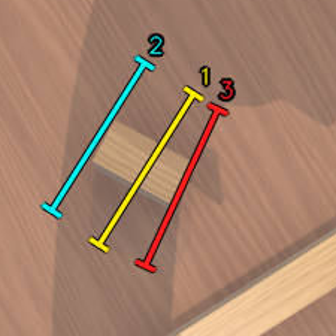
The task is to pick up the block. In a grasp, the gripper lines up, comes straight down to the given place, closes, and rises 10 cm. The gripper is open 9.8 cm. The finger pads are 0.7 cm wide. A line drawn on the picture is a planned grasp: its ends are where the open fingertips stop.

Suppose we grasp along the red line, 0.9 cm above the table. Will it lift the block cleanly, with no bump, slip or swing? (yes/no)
yes
